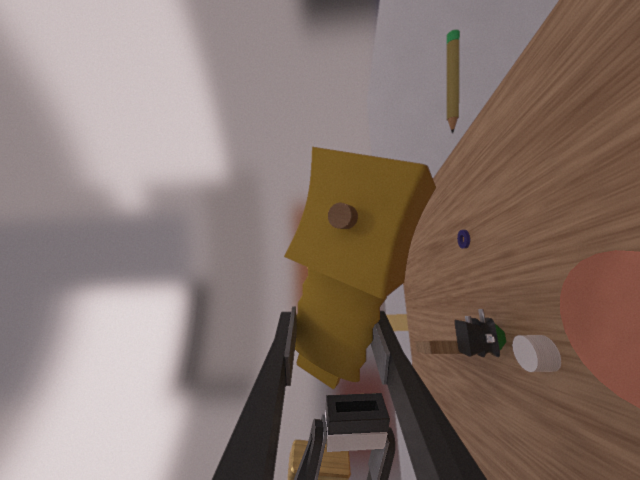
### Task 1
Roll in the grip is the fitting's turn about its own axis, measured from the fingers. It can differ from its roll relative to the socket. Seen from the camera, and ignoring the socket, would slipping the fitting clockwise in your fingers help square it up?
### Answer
No
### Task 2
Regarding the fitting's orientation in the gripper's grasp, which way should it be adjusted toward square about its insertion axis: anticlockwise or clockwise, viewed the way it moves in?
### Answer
Anticlockwise
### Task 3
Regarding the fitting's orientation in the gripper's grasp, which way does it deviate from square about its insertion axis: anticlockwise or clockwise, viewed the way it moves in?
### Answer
Clockwise
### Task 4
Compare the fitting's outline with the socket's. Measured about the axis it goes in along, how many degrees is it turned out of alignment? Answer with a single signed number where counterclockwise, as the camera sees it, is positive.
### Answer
-36 degrees
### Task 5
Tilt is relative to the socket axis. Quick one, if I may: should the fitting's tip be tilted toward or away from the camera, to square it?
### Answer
Away
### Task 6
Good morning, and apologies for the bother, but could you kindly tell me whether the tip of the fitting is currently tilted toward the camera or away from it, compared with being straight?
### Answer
Toward
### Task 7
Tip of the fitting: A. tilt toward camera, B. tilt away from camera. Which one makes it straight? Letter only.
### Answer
B
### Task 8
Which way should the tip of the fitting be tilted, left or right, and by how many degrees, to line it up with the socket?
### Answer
Right, 12 degrees
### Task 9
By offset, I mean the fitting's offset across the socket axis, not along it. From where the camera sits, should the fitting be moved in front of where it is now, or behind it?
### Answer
behind
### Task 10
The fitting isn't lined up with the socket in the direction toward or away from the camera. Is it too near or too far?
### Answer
Too near
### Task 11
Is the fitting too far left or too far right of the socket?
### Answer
left
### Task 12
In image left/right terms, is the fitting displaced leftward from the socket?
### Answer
Yes
